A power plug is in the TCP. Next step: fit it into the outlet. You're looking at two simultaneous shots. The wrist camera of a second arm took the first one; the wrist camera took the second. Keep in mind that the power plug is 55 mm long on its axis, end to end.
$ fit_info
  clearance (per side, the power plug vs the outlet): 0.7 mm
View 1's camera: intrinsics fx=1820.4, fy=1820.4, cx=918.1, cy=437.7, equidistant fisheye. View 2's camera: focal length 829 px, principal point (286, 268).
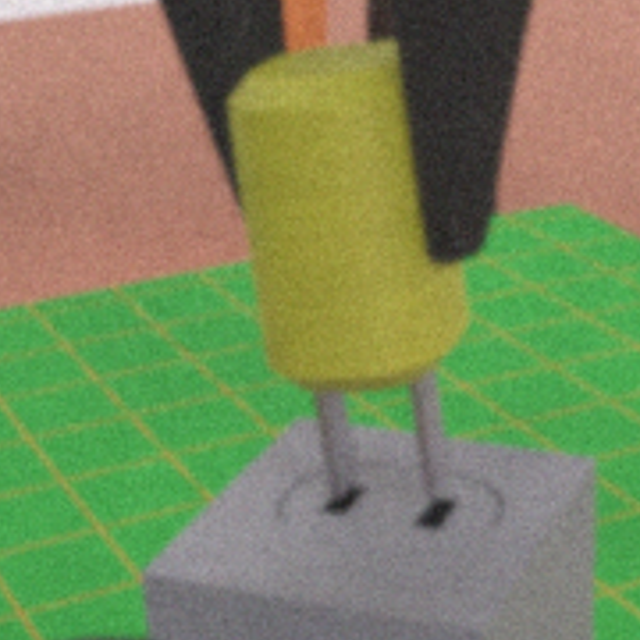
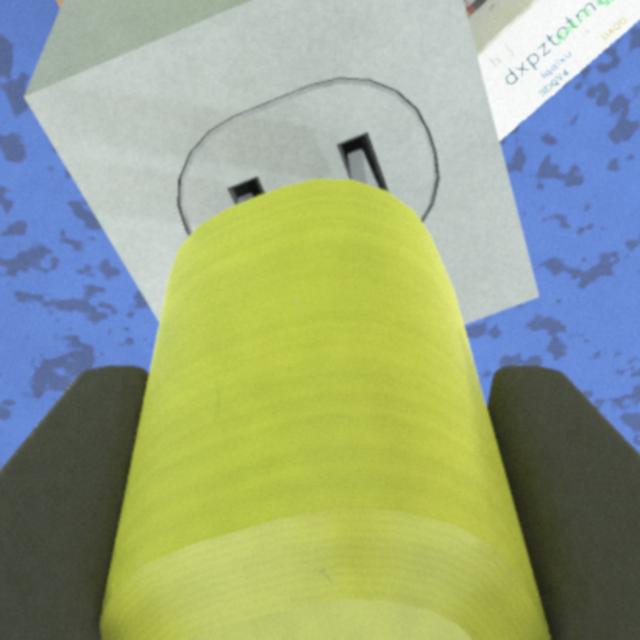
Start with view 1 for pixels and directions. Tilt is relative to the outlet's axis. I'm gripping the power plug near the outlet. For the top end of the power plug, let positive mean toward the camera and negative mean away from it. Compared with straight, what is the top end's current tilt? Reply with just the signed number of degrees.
-3

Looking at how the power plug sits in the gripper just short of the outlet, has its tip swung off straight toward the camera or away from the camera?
Its tip has swung 3° toward the camera.

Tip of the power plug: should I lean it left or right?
Left.

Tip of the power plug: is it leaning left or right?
Right.

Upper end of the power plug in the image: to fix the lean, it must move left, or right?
right

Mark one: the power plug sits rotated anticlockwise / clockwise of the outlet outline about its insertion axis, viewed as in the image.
anticlockwise

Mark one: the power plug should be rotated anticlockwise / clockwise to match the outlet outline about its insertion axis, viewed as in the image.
clockwise

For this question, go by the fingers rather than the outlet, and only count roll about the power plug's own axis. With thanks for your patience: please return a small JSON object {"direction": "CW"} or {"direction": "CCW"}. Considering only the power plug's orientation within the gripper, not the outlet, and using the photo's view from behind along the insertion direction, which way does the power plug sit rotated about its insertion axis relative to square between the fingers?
{"direction": "CCW"}
